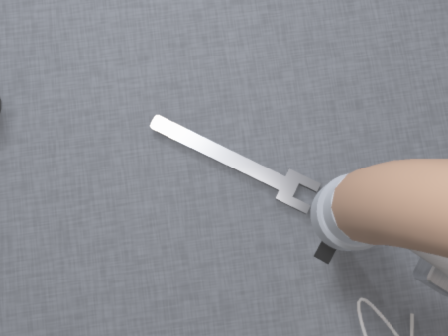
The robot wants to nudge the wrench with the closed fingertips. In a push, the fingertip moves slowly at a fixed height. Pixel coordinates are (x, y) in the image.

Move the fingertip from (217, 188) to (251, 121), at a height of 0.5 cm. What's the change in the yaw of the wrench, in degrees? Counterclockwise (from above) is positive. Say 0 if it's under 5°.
-33
